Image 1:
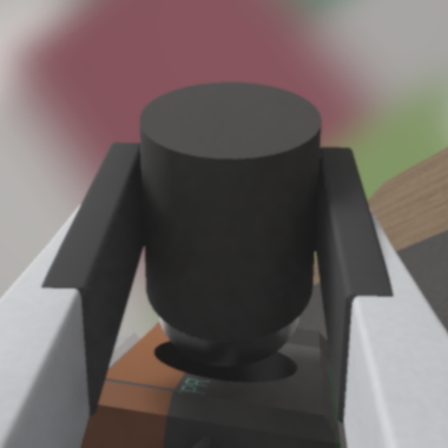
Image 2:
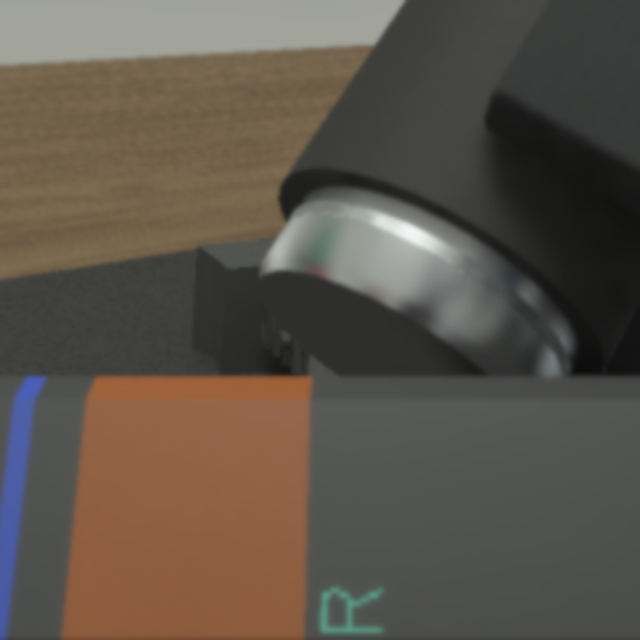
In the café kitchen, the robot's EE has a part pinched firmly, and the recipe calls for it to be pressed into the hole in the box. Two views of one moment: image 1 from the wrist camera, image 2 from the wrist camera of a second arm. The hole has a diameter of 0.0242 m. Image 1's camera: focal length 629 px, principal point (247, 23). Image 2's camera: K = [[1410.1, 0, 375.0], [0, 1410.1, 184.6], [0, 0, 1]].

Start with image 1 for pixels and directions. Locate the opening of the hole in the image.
(225, 357)
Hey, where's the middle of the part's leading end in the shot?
(229, 313)
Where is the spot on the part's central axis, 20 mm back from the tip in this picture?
(230, 210)
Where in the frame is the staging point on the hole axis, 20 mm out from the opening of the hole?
(239, 233)
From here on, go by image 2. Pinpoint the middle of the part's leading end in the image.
(389, 362)
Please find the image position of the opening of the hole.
(388, 454)
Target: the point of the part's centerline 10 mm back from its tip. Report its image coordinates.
(454, 253)
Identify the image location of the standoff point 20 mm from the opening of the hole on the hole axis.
(387, 204)
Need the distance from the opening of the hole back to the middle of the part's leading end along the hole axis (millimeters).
7
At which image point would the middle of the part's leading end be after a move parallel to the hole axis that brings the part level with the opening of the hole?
(389, 453)
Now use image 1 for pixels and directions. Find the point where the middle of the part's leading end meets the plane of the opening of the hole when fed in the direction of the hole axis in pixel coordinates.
(224, 357)
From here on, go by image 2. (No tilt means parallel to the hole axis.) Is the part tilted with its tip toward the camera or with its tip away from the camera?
It's tilted 2° with its tip away from the camera.
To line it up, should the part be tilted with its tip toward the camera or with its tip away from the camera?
Tilt it 2° with its tip toward the camera.
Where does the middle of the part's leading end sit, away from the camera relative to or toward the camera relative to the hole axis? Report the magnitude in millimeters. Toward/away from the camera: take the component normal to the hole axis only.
0 mm
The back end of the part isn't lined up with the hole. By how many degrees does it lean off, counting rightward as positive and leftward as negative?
+30°
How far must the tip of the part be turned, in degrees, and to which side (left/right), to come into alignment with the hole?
30 degrees, right
